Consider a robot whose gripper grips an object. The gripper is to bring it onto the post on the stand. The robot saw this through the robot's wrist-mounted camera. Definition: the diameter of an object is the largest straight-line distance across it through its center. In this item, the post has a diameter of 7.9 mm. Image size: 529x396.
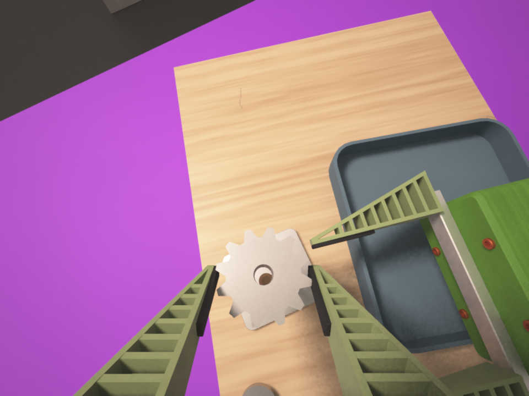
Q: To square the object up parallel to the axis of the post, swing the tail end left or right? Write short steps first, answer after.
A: Leading end at (263, 276)
10 mm back along its center line: (263, 275)
If it were straight, that would be at (262, 275)
The difference has a component of 1.4 px right
At about 2.28 px/mm, that's 1.4 / 2.28 = 0.6 mm
Its tail end leans asin(0.6 / 10) = 3° that way, so its leading end points left
Final answer: left
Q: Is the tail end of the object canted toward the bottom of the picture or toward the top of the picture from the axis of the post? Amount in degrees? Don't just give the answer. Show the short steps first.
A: Leading end at (263, 276)
10 mm back along its center line: (263, 275)
If it were straight, that would be at (262, 275)
The difference has a component of 0.5 px toward the top of the picture
At about 2.38 px/mm, that's 0.5 / 2.38 = 0.2 mm
Its tail end leans asin(0.2 / 10) = 1° that way, so its leading end points toward the bottom of the picture
Final answer: up, 1°
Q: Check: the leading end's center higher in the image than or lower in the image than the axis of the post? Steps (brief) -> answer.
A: Leading end at (263, 276), post at (266, 280)
Gap along the axis ≈ 11.7 mm
Pushed straight on, it lands at (264, 276)
Its miss has a component of 4.4 px toward the top of the picture
Scale that way ≈ 2.02 px/mm
Offset = 4.4 / 2.02 = 2.2 mm
Final answer: higher
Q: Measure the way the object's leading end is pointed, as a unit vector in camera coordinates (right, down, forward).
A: [-0.01, 0.32, 0.95]
